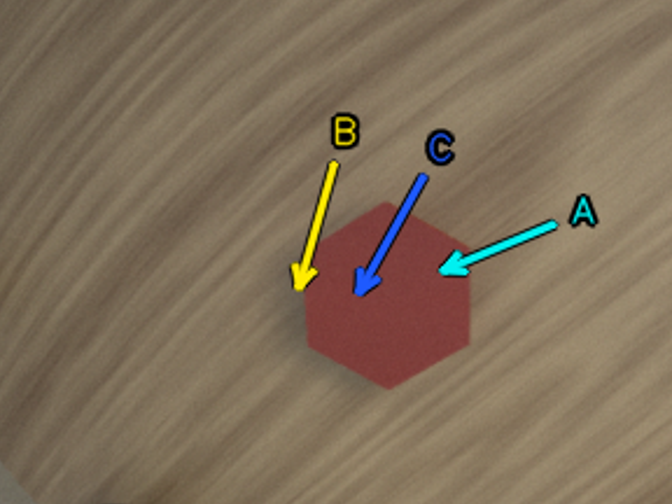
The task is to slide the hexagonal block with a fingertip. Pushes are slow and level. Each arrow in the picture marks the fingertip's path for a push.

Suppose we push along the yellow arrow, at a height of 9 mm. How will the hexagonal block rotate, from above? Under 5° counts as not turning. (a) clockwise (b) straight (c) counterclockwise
c

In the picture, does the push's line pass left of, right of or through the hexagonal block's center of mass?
Left of it

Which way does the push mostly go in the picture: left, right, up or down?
down

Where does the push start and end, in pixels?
From (334, 164) to (299, 286)
